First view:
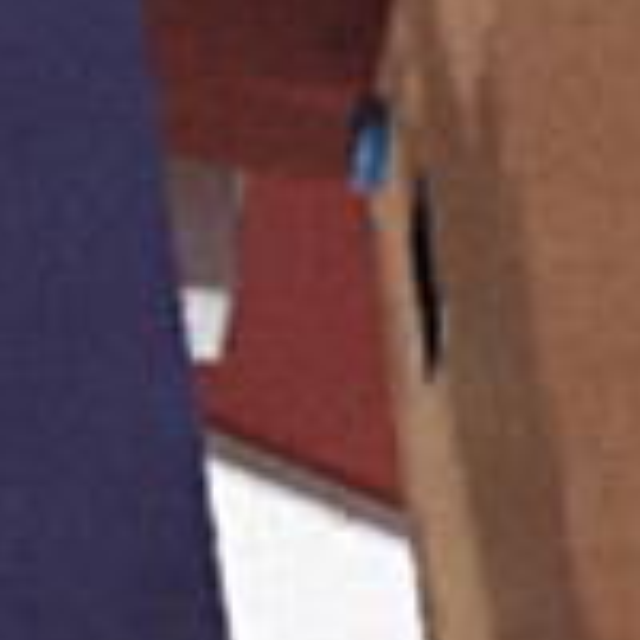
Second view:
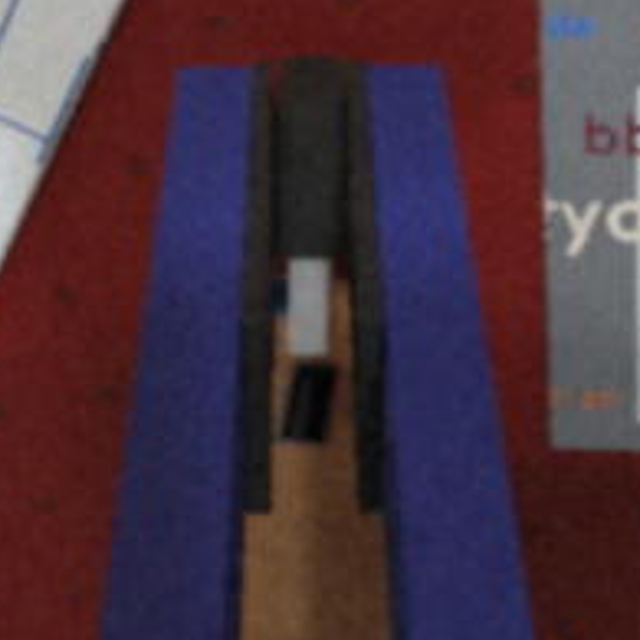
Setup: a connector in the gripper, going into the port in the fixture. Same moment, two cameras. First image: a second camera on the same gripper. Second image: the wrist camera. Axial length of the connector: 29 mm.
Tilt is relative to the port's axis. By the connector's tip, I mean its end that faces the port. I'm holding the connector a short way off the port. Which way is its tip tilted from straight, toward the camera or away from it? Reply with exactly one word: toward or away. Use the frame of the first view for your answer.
toward

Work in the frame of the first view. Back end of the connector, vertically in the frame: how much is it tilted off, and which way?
5.3°, up

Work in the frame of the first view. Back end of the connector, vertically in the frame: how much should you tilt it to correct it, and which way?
5.3°, down

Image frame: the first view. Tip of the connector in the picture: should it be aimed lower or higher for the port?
higher
